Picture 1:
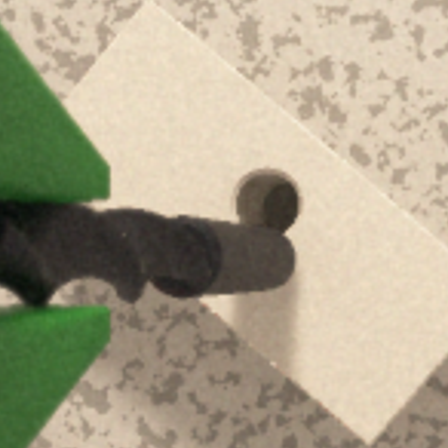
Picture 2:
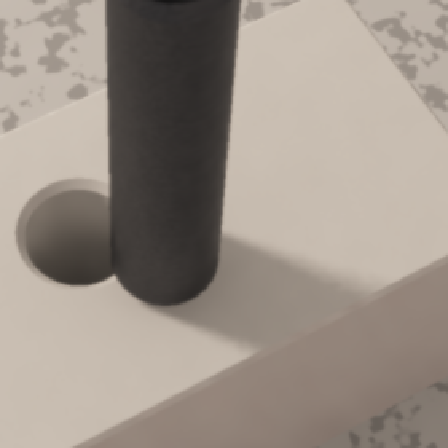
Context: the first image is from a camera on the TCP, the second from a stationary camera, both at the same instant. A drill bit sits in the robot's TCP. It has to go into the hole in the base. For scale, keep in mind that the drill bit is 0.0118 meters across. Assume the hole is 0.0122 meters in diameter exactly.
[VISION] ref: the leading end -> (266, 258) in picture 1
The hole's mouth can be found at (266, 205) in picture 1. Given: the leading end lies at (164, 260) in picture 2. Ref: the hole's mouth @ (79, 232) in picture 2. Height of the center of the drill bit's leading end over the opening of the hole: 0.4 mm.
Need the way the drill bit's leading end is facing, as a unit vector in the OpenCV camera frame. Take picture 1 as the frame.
[0.14, 0.01, 0.99]

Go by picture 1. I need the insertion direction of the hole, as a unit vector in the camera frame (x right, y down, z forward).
[0.09, 0.00, 1.00]

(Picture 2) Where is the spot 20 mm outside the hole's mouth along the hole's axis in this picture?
(80, 136)

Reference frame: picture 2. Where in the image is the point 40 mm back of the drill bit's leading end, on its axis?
(170, 69)

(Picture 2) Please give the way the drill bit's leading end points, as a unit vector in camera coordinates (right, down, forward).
[0.00, 0.56, 0.83]

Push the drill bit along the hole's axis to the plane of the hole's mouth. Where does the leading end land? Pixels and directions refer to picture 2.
(164, 262)

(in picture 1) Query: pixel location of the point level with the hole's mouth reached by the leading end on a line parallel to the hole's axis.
(266, 258)

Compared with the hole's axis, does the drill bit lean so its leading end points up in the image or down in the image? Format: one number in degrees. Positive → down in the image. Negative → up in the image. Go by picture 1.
1

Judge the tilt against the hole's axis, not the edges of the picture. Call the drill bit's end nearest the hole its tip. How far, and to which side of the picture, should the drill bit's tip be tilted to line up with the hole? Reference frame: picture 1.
3° to the left

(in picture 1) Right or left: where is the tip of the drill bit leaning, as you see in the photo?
right

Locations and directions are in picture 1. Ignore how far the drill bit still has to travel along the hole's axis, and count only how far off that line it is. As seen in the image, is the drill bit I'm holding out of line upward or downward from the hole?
downward

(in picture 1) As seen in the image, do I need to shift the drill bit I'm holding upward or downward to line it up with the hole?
upward

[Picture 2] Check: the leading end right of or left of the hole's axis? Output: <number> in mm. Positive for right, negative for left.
9.5

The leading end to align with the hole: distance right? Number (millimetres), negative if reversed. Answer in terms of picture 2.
-9.5
